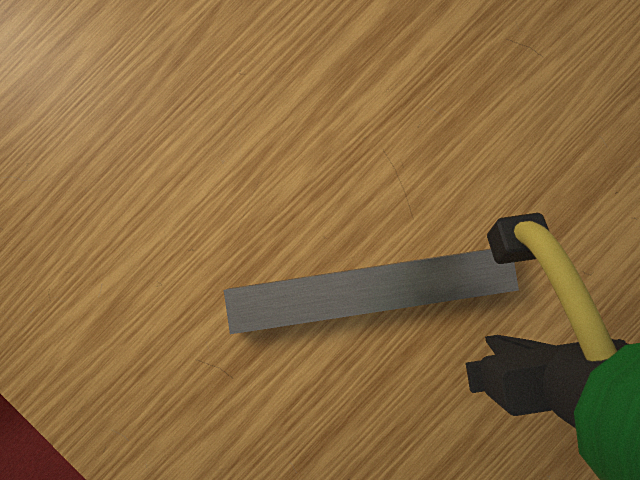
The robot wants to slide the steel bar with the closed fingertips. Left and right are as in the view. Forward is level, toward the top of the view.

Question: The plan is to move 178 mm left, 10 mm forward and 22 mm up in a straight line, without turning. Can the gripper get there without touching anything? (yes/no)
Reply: yes
